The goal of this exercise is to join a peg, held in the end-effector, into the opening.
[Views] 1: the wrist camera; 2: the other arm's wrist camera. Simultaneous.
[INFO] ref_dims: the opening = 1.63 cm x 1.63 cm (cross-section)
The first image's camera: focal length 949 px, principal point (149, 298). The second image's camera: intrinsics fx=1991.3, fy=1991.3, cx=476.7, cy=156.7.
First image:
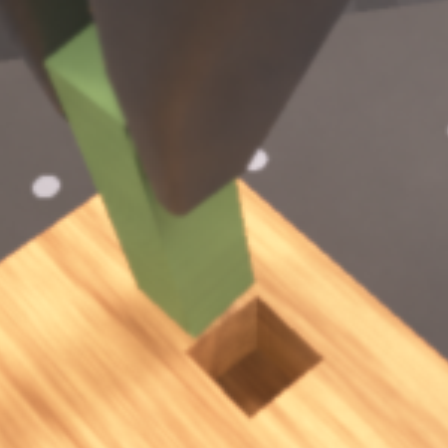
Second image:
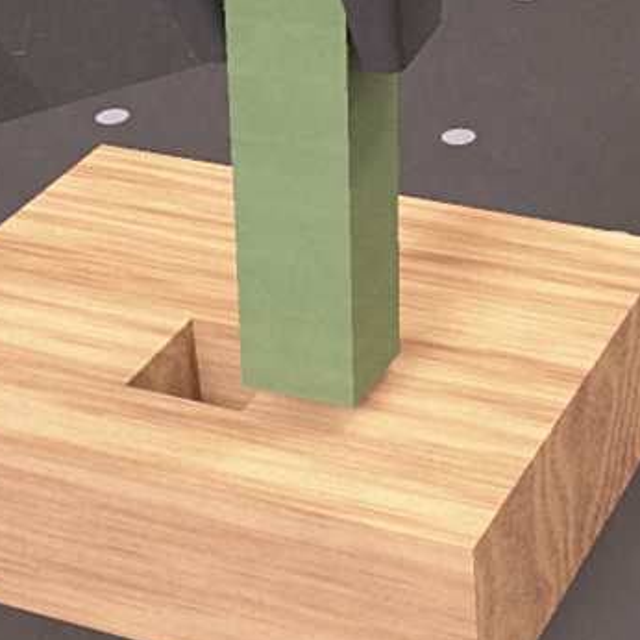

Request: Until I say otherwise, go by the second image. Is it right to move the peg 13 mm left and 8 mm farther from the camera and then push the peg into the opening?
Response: Not yet. Tilt the peg's top 3 deg left and 4 deg closer to the camera, pivoting on its tip. Turn it 3 deg clockwise, as seen from its top. Then make that move, and guide it straight in.
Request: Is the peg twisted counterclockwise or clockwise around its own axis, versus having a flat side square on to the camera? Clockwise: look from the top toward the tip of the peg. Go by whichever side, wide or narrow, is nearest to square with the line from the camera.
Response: Clockwise
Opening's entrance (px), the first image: (253, 355)
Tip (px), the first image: (195, 285)
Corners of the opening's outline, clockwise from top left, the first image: (184, 351), (257, 295), (324, 358), (249, 419)
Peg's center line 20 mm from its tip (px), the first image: (177, 224)
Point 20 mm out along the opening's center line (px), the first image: (253, 292)
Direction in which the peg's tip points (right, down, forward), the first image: [0.18, 0.46, 0.87]
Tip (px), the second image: (322, 369)
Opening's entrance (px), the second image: (215, 362)
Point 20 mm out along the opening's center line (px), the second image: (198, 221)
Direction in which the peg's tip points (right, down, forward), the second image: [-0.01, 0.92, 0.38]
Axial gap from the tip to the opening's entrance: 3 mm
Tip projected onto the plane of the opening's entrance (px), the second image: (324, 388)
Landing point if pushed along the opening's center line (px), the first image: (196, 294)
